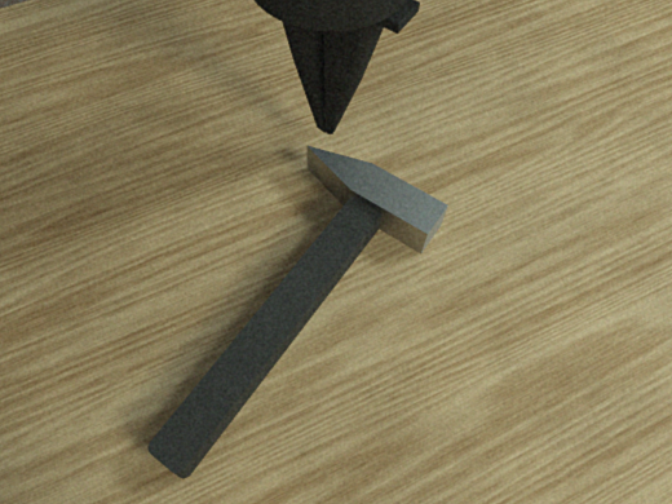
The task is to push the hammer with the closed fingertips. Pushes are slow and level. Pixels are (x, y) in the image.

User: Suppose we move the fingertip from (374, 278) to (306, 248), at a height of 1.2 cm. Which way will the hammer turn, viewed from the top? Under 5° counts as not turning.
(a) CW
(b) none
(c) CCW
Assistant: a
